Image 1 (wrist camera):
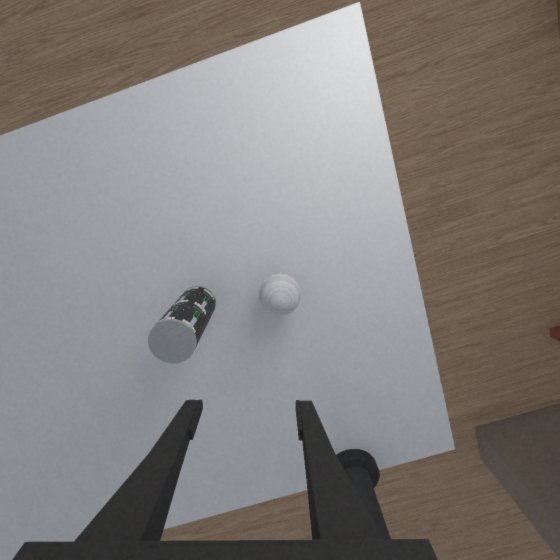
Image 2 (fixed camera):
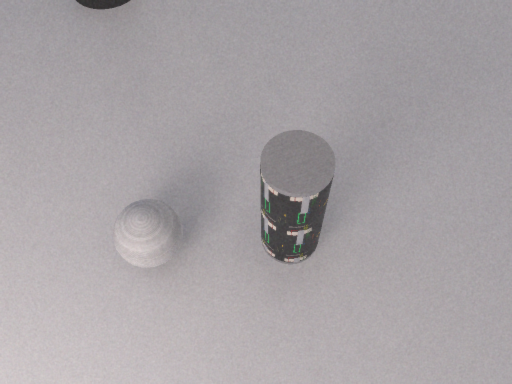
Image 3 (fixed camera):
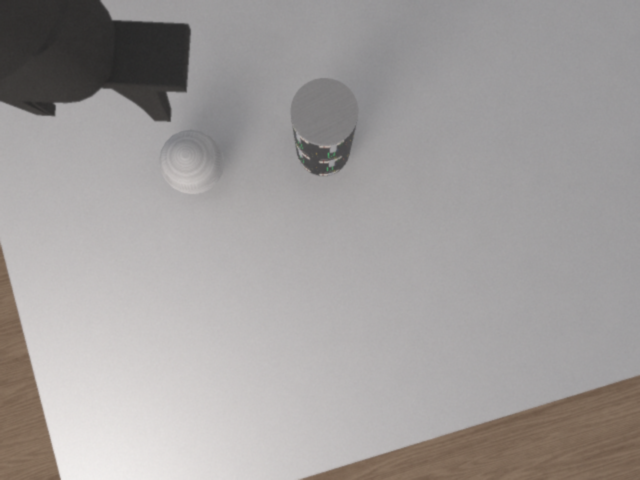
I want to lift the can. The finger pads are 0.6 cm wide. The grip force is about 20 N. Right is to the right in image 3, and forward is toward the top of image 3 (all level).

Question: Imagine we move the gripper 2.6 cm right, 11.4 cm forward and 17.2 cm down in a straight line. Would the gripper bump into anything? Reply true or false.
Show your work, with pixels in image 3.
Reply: Path of the gripper's tip: [105, 113] to [222, 32]
Height above the table: 32.3 cm to 15.1 cm
Nothing is in the way.
Answer: false
